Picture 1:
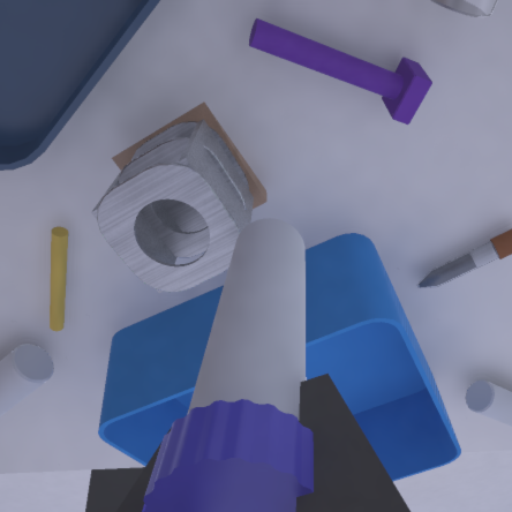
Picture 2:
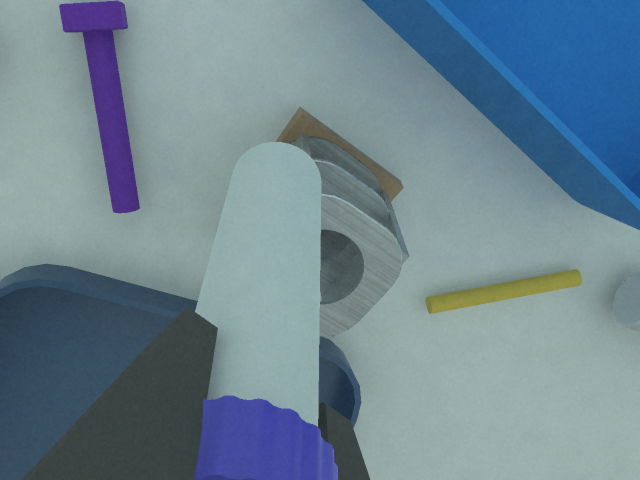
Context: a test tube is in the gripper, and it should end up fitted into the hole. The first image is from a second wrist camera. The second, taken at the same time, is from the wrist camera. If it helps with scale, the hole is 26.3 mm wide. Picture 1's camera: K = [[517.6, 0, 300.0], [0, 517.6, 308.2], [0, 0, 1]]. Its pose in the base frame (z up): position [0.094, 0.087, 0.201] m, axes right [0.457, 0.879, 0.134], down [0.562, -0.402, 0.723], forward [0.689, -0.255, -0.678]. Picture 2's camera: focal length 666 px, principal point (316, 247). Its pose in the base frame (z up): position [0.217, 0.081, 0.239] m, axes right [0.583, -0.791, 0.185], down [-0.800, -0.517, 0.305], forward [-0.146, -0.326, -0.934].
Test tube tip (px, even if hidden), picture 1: (270, 250)
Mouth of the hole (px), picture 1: (172, 234)
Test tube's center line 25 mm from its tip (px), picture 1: (265, 284)
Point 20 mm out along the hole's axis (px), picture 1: (161, 263)
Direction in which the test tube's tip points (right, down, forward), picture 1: [0.01, -0.51, 0.86]
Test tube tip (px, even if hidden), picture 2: (276, 181)
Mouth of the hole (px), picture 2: (320, 268)
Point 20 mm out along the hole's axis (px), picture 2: (324, 305)
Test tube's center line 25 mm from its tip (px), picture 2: (270, 229)
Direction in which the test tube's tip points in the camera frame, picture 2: [0.01, -0.53, 0.85]
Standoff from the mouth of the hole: 8.9 mm
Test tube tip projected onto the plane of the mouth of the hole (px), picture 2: (277, 169)
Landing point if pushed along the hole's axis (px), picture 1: (270, 238)
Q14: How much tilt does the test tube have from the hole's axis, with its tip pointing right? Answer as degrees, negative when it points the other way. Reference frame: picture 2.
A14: 3
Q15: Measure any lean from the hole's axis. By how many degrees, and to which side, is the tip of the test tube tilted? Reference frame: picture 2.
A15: 3° to the right
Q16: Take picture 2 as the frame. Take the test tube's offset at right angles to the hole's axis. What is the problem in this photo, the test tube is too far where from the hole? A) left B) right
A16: A
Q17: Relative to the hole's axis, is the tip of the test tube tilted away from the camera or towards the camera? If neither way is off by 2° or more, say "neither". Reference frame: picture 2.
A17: Towards
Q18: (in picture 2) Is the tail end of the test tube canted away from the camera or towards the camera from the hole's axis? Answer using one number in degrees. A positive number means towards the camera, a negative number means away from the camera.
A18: -3
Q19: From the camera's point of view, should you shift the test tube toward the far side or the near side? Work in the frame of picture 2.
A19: The far side
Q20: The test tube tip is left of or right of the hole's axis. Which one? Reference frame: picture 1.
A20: Right
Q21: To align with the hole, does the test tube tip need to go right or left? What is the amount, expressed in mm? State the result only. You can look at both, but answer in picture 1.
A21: 33.7 mm left
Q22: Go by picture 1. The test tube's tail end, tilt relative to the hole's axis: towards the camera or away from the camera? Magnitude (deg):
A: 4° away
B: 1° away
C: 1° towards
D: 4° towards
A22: D
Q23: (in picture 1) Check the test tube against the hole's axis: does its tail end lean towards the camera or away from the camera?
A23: Towards
